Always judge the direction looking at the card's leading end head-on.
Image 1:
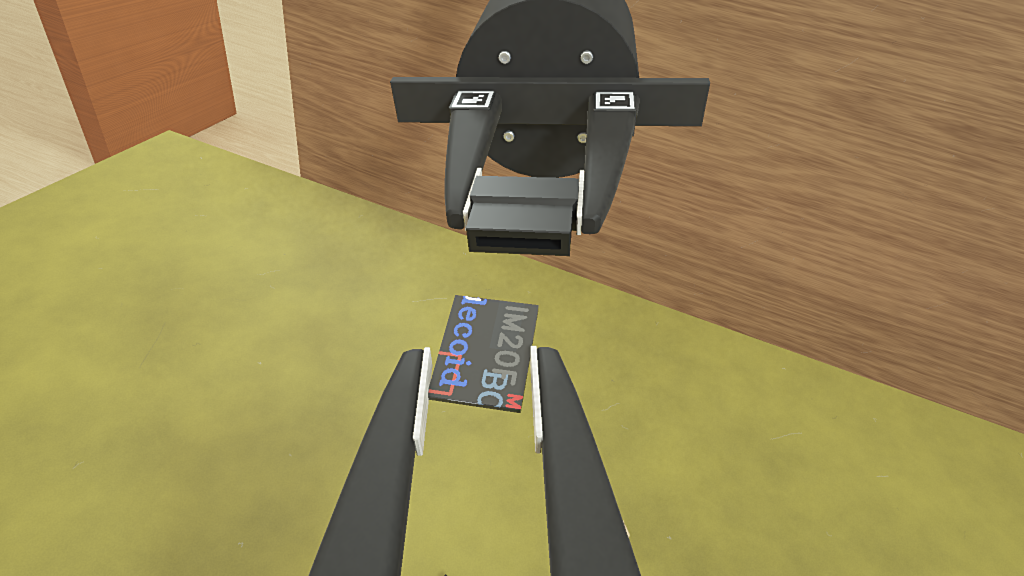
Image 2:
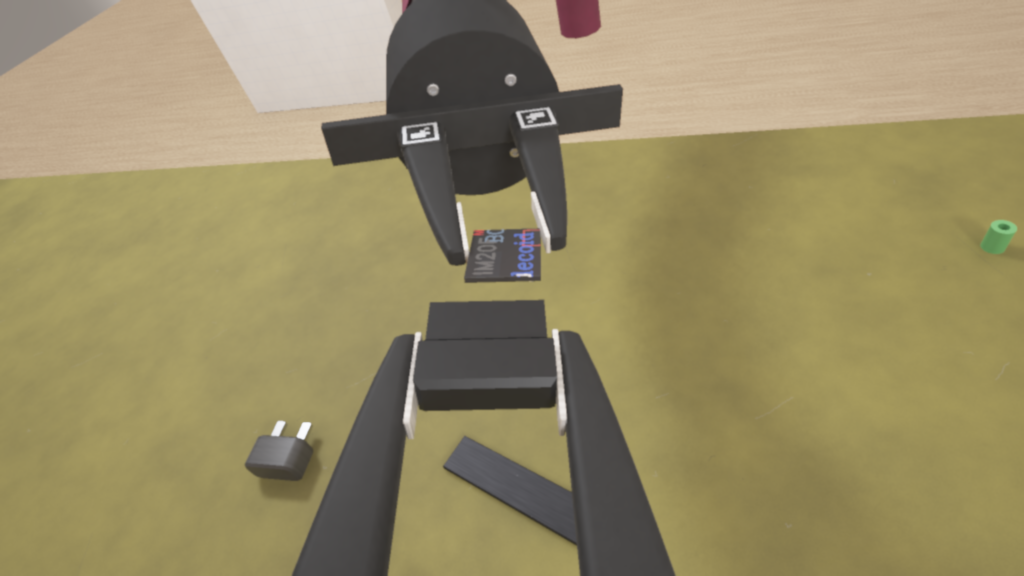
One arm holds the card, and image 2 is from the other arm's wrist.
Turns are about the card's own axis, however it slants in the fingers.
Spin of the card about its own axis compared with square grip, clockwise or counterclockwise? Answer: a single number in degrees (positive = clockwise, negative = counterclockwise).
2
